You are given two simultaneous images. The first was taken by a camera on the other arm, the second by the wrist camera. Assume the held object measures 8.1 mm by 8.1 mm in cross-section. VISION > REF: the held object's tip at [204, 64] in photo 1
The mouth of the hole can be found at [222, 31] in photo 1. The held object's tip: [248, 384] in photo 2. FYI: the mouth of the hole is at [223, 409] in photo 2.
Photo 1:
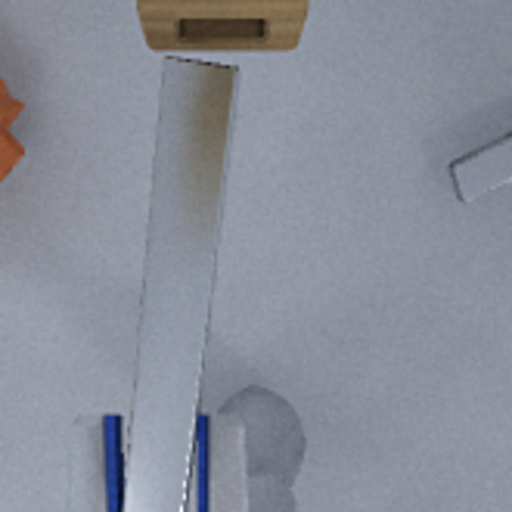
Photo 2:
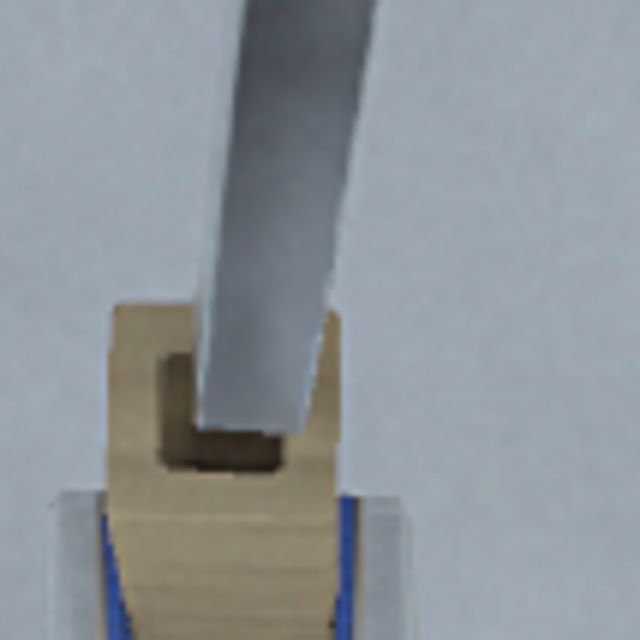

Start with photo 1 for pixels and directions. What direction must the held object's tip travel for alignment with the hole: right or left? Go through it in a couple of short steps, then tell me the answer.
Leading end at [204, 64], hole at [222, 31]
Gap along the axis ≈ 3.0 mm
Pushed straight in, it lands at [204, 31]
Its miss has a component of 18.3 px left
Scale that way ≈ 9.39 px/mm
Offset = 18.3 / 9.39 = 1.9 mm
Final answer: Right
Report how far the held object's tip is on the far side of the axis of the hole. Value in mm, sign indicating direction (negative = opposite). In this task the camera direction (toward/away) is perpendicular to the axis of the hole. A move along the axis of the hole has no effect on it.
0.0
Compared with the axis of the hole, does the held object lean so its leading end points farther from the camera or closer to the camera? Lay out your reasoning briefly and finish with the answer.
If it were straight, the held object would be seen about 79° from end-on
It's seen about 87° from end-on
Its tail end leans 87 - 79 = 8° farther from the camera, so its leading end points closer to the camera
Final answer: Closer
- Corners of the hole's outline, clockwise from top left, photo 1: [177, 19], [267, 19], [263, 42], [180, 42]
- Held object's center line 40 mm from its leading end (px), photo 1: [163, 435]
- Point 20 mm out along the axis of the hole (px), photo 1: [222, 239]
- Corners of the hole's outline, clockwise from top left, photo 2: [162, 348], [286, 351], [284, 470], [158, 466]
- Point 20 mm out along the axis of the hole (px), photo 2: [206, 217]
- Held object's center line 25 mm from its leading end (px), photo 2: [289, 78]
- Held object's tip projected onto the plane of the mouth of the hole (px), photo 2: [249, 409]
